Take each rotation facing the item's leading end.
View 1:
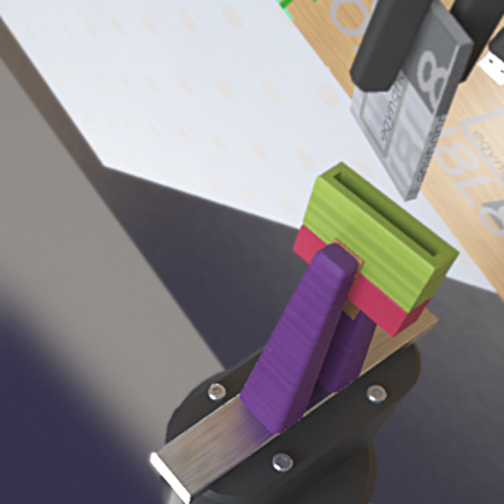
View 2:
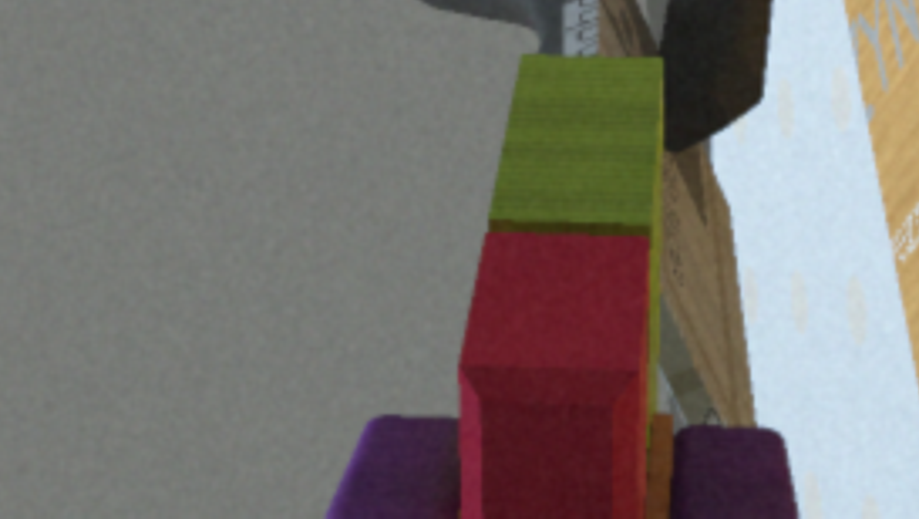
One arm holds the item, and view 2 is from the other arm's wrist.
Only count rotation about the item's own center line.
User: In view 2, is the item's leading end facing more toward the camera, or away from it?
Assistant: Toward

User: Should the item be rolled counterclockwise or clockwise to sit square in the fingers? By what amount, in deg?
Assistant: 11° counterclockwise

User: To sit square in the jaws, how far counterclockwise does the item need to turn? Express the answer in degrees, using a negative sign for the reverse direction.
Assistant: 11
